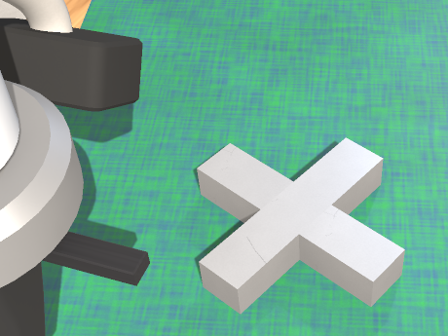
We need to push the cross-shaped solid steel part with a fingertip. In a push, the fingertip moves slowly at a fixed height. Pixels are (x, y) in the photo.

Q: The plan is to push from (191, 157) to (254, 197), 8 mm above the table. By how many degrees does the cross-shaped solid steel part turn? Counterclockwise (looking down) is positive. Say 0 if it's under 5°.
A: 0
